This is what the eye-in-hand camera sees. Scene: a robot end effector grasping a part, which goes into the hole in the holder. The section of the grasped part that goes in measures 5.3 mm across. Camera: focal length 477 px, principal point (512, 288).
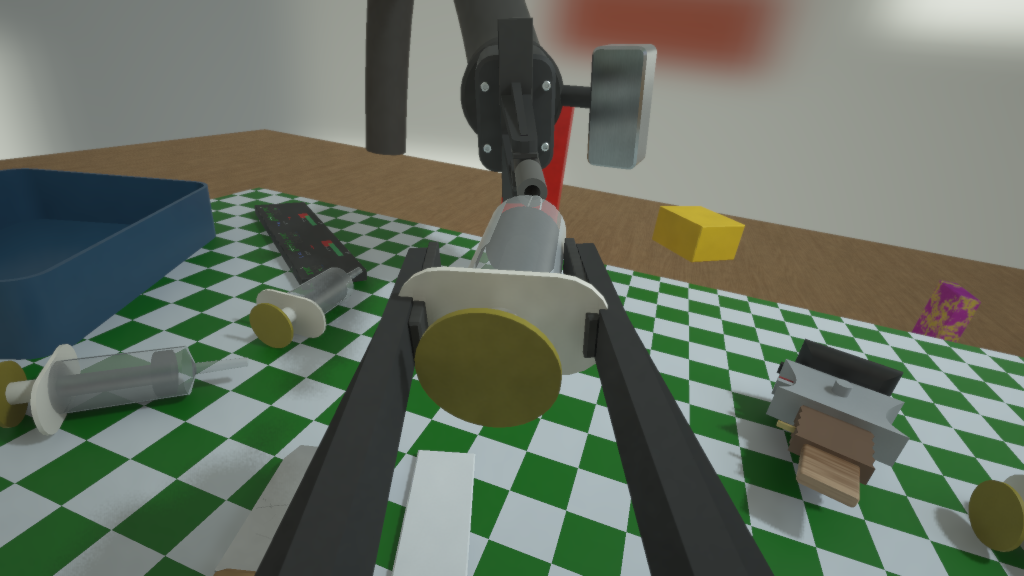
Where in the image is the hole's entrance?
(532, 192)

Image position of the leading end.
(536, 201)

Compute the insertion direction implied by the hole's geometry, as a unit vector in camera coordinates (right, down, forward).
[-0.03, -0.52, 0.85]

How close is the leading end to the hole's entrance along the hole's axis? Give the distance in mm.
16.1 mm

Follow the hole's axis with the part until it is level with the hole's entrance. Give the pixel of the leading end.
(532, 184)

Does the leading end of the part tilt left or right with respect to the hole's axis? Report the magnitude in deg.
Right, 10°

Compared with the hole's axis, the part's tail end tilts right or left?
Left

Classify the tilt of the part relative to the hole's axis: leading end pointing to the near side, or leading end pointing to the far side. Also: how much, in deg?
Far side, 2°

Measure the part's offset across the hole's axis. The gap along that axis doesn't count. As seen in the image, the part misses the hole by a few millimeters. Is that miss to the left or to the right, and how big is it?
To the right, 0.7 mm

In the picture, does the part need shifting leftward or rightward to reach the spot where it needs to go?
It needs shifting leftward.

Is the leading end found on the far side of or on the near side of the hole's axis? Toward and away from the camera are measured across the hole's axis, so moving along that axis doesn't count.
Near side

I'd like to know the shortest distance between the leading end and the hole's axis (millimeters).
3.1 mm
